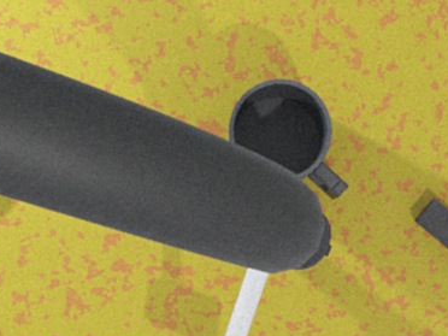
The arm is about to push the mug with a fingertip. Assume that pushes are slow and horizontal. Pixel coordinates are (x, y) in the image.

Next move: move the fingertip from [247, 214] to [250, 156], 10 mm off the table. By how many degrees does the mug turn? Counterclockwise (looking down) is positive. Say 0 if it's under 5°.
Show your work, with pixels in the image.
In the image, it goes mostly up.
The center of mass is at [283, 142].
The push's line passes left of the center of mass.
Pushing up, left of the center of mass, turns it clockwise.
Answer: -16
